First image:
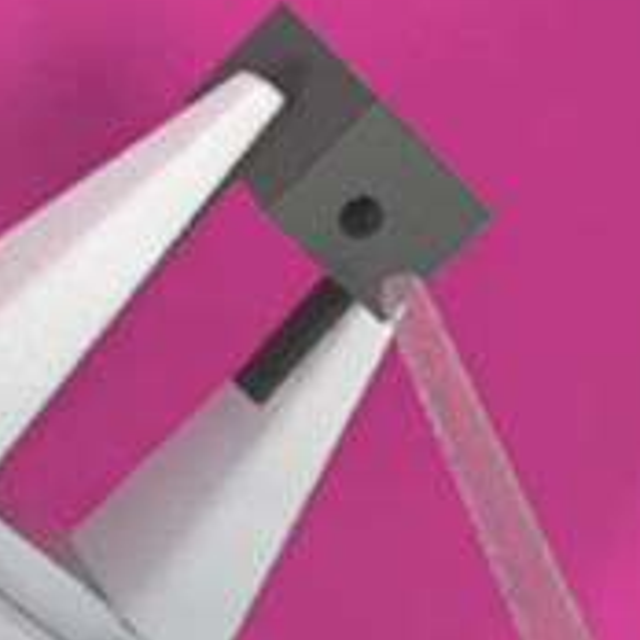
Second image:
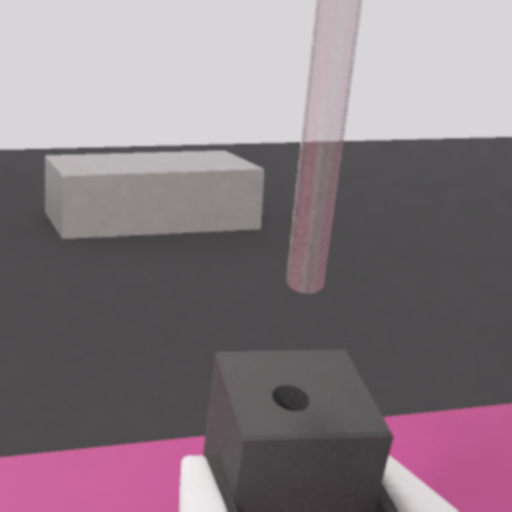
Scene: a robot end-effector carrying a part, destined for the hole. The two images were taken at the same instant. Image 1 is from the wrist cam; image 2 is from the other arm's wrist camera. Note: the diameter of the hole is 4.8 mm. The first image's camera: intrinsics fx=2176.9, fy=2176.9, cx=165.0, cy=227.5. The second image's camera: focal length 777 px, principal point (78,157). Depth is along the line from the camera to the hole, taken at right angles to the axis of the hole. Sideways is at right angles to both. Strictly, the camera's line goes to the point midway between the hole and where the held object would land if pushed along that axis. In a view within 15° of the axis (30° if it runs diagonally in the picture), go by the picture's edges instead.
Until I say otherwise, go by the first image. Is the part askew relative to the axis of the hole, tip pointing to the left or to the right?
right
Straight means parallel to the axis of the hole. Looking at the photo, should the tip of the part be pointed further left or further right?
It should be pointed further left.
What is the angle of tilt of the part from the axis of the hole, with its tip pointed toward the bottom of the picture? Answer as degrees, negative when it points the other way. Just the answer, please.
-1
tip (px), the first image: (402,293)
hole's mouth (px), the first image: (361,217)
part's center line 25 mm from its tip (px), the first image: (459,420)
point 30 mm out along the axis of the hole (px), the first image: (462,342)
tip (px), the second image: (304,281)
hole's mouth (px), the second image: (290,397)
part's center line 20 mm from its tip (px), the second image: (323,132)
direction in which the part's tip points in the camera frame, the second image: [0.06, 0.85, 0.52]
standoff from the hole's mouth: 19 mm
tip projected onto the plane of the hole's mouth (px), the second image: (283,405)
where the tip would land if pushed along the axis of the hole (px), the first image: (342,218)
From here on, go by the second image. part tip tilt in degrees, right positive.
2
